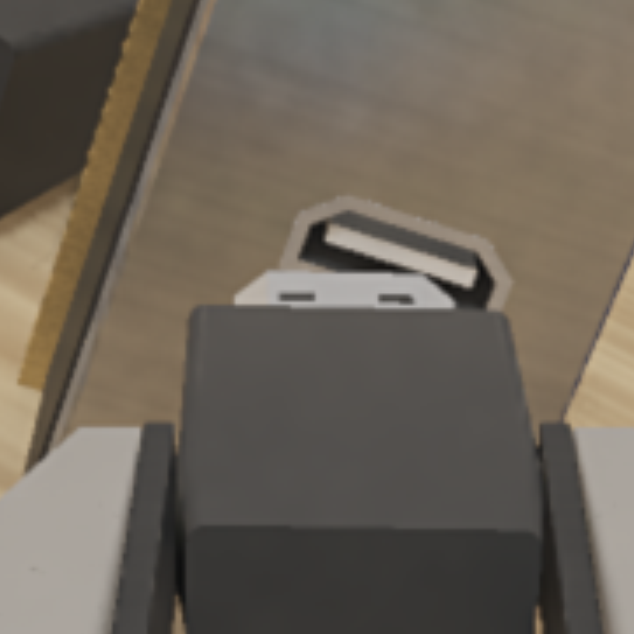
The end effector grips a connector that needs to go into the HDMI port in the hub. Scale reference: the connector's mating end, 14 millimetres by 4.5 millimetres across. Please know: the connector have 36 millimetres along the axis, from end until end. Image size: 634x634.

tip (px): (343, 303)
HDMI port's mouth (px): (401, 260)
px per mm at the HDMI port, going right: 13.8
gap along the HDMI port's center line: 20.1 mm
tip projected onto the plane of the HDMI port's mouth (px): (340, 191)

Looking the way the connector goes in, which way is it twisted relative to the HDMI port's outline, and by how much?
Counterclockwise, 17°

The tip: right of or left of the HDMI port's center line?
left

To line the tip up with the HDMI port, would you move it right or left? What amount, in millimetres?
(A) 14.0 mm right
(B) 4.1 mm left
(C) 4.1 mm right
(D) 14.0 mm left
C

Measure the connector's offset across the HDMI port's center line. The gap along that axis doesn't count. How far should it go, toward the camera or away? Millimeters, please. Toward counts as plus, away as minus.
-5.6 mm

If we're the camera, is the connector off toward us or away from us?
toward us
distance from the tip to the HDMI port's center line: 6.9 mm
